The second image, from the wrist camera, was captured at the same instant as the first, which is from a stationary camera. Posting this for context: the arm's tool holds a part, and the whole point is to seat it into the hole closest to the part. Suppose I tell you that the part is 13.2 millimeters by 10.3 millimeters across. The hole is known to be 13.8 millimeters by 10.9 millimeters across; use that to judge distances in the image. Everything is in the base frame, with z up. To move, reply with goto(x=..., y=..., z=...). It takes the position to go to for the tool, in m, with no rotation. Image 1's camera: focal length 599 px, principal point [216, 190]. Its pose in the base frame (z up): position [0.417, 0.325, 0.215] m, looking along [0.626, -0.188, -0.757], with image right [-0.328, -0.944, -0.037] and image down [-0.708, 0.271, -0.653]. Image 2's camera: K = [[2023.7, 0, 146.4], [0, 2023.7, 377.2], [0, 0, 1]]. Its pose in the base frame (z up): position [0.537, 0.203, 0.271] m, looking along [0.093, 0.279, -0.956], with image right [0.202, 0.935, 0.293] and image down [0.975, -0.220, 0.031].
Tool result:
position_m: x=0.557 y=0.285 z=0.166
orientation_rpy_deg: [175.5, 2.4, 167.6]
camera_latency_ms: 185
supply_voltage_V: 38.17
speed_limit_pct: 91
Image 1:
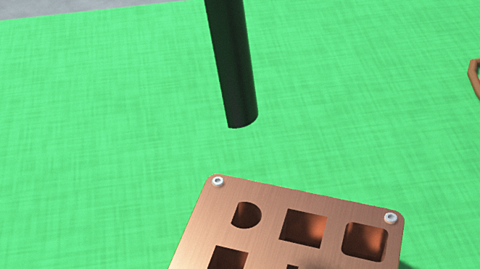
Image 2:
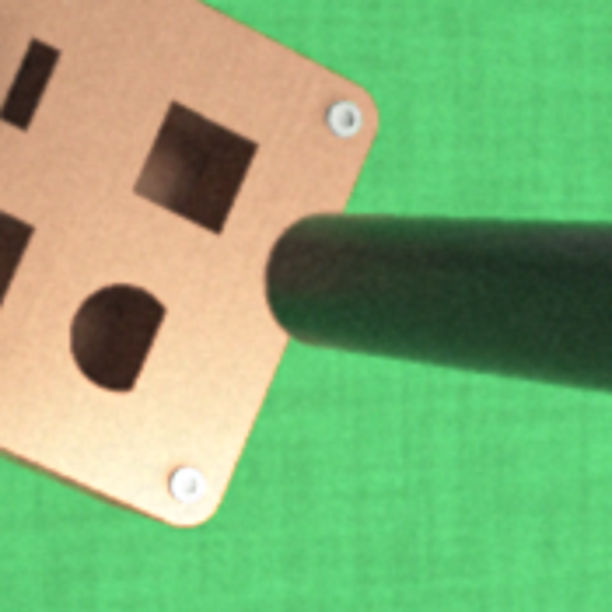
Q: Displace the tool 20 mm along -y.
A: goto(x=0.557, y=0.265, z=0.166)

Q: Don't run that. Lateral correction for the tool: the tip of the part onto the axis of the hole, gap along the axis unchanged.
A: goto(x=0.563, y=0.281, z=0.166)
